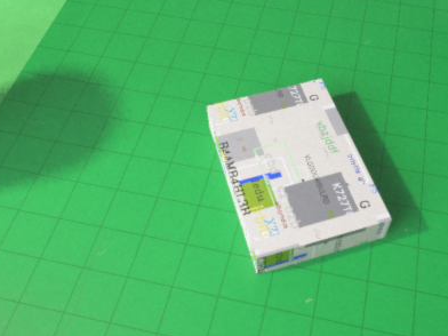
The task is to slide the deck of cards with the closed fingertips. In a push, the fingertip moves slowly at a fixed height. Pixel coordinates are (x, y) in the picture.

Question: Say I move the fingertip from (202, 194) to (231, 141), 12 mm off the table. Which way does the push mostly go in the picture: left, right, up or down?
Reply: up

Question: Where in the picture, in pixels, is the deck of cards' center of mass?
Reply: (292, 168)

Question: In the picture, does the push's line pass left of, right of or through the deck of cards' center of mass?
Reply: Left of it

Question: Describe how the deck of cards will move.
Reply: It slides, and turns clockwise by about 20° (seen from above).
